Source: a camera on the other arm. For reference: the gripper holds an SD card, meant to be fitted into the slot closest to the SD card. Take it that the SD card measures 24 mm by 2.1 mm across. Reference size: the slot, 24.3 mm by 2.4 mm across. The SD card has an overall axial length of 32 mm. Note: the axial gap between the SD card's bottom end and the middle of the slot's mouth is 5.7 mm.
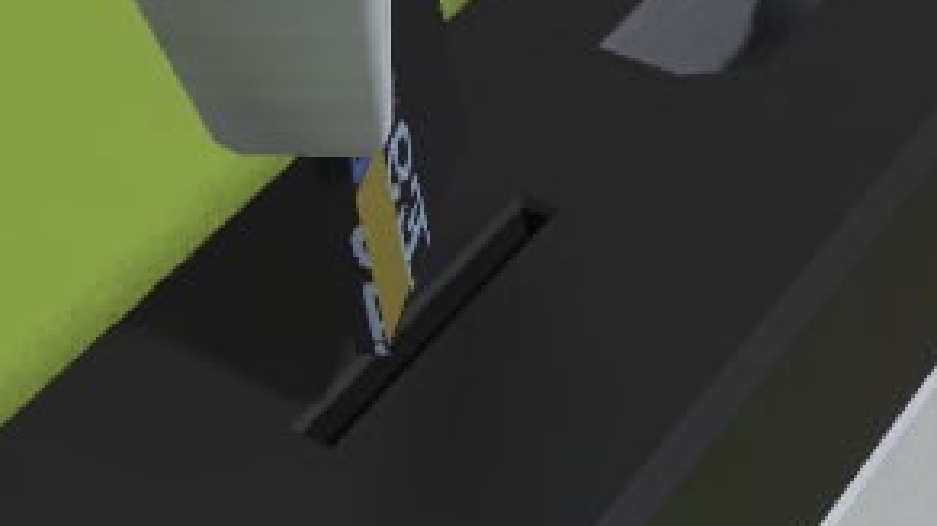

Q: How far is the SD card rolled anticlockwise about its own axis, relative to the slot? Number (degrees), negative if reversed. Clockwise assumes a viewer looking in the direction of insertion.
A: 26

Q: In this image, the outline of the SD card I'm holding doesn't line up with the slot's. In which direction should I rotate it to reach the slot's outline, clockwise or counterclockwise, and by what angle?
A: Clockwise, 26°.

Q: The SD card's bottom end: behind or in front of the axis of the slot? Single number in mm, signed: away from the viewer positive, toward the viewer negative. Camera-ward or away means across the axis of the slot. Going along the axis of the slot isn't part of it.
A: 1.2

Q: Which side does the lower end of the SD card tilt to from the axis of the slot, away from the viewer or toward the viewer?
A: Toward

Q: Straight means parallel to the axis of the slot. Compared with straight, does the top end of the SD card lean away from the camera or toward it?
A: away
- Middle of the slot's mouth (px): [430, 313]
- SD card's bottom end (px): [415, 239]
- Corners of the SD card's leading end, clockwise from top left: [436, 137], [465, 136], [390, 356], [357, 357]
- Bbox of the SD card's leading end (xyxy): [357, 136, 465, 357]
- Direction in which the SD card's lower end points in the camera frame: [0.11, 0.88, 0.47]
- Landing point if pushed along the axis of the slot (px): [426, 302]
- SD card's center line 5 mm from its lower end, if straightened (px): [405, 183]
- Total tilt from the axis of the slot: 7°
